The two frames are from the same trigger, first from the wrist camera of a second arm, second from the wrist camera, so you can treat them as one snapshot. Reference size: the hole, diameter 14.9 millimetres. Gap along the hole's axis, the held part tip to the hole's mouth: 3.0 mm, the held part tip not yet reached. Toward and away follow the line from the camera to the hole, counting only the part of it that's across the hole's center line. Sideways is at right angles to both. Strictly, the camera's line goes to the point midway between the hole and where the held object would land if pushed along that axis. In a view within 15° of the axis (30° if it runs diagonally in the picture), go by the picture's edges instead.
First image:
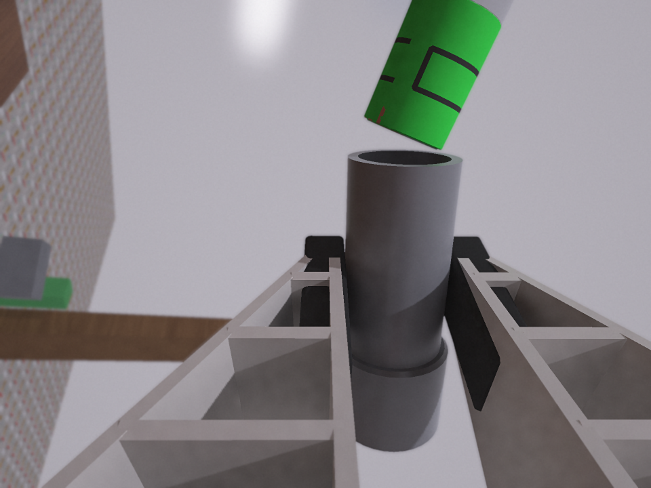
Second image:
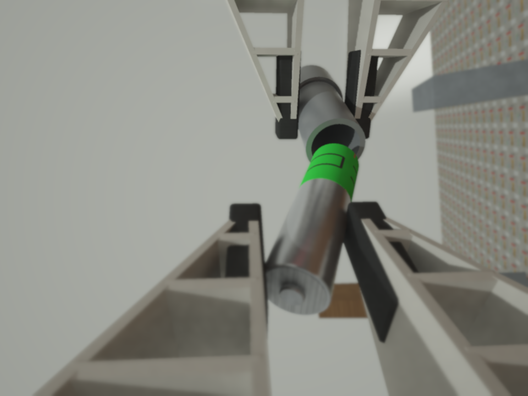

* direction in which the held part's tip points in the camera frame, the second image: [0.32, -0.57, 0.76]
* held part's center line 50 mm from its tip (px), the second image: (293, 292)
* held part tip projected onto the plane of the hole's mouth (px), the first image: (400, 153)
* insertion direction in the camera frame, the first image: [-0.01, 0.94, 0.35]
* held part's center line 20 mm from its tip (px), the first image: (457, 10)
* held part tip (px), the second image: (335, 164)
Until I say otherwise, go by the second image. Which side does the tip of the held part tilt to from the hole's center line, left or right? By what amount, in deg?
right, 19°
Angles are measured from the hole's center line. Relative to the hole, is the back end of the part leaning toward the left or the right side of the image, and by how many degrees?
Toward the left side, 19 degrees
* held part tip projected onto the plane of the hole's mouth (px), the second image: (333, 159)
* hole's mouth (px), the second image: (335, 146)
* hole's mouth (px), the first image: (404, 156)
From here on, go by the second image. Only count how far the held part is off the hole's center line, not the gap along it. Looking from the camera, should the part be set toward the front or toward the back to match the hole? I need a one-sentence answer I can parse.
It should be set toward the front.
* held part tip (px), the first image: (401, 134)
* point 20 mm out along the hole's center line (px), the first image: (414, 17)
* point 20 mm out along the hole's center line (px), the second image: (352, 183)
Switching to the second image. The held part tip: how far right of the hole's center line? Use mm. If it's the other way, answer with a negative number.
-2.3
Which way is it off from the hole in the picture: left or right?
Left
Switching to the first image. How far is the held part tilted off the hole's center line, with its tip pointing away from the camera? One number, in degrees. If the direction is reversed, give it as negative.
-5
